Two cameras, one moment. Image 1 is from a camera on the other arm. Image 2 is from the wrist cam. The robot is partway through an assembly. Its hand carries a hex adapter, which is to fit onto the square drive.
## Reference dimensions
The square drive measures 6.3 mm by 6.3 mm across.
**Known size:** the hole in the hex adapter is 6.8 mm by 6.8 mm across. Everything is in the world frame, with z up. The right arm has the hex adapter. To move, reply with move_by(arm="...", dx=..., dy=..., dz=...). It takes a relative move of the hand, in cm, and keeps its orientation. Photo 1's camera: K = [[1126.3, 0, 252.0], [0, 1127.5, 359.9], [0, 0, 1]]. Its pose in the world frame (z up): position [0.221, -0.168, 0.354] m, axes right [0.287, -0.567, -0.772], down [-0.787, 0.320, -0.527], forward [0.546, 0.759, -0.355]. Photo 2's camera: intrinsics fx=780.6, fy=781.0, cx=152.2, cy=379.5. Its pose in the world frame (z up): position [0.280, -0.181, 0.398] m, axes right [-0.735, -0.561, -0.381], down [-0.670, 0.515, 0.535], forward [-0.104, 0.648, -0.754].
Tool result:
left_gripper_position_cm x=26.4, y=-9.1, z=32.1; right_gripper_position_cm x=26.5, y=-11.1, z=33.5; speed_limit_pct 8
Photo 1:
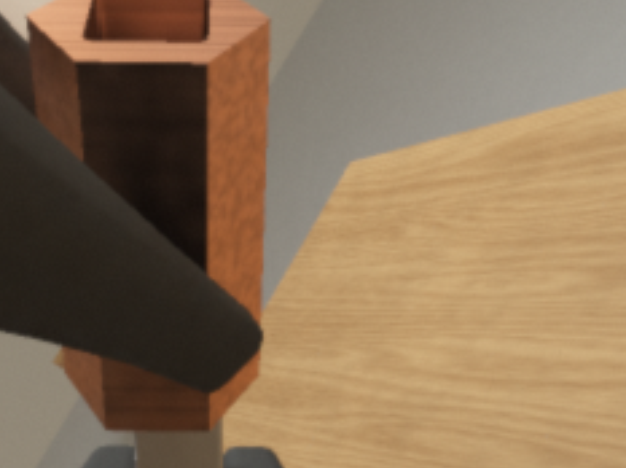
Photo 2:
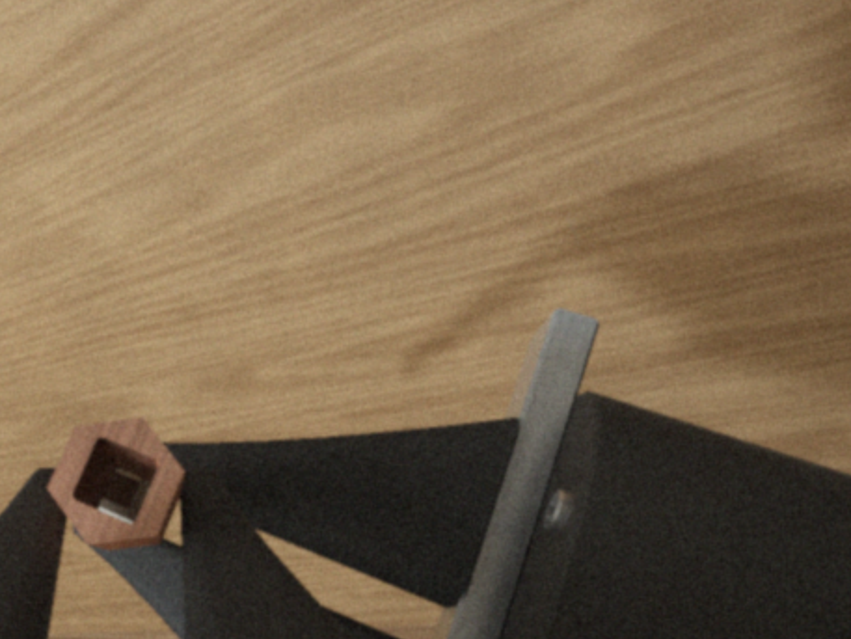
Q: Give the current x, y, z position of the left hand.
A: x=26.4, y=-9.1, z=32.1
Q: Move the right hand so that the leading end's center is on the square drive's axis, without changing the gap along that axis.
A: move_by(arm="right", dx=0.2, dy=0.0, dz=-0.1)
